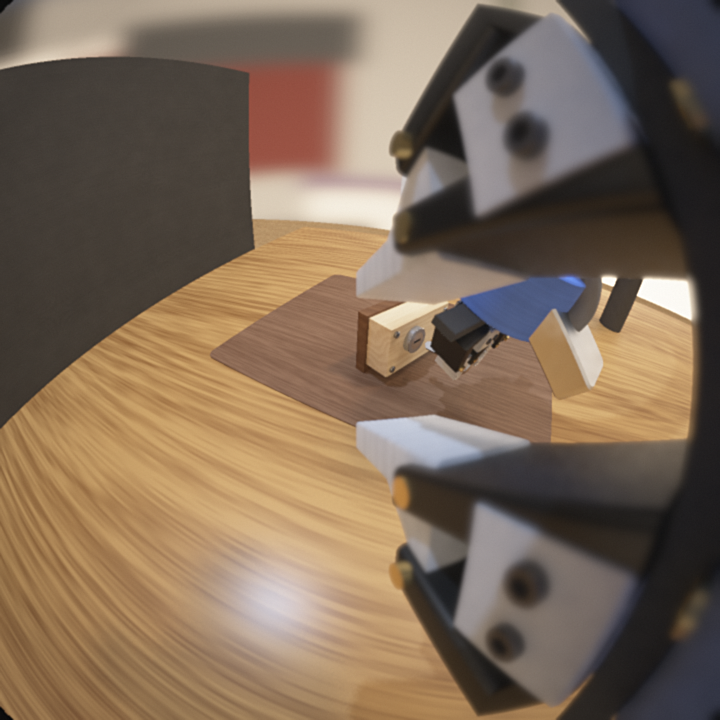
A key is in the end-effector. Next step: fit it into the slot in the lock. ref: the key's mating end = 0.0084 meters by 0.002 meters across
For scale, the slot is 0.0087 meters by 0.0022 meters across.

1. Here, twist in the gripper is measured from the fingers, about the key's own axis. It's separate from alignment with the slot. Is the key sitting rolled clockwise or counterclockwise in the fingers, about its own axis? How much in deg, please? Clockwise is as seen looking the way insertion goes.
Hard to tell from this view: probably between 16 degrees clockwise and 27 degrees counterclockwise. I'd look again from closer, or from another side.

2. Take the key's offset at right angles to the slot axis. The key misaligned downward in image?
No

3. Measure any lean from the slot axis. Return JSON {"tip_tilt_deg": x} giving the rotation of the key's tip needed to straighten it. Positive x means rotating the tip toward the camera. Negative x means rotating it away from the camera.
{"tip_tilt_deg": 6}

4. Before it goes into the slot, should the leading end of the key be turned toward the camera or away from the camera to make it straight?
toward

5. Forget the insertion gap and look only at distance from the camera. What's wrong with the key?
Too far from the camera.

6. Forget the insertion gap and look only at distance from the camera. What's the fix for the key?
Move it toward the camera.

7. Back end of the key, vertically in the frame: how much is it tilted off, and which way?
2°, up

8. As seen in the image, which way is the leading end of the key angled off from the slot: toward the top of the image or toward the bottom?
bottom

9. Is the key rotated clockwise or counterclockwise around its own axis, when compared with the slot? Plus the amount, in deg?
Can't tell exactly from this view: probably between 6 degrees counterclockwise and 49 degrees counterclockwise. I'd look again from closer, or from another side.
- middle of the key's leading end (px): (426, 343)
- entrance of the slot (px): (417, 340)
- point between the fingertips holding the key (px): (457, 362)
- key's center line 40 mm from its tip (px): (468, 365)
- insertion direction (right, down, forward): [-0.68, -0.46, 0.57]
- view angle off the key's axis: 59 degrees
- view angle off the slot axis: 63 degrees
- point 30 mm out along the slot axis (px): (448, 358)
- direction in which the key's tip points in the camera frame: [-0.64, -0.41, 0.65]
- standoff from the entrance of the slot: 6 mm
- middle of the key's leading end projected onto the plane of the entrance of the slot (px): (419, 339)
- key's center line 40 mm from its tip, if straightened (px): (469, 368)
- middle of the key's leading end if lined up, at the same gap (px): (423, 344)
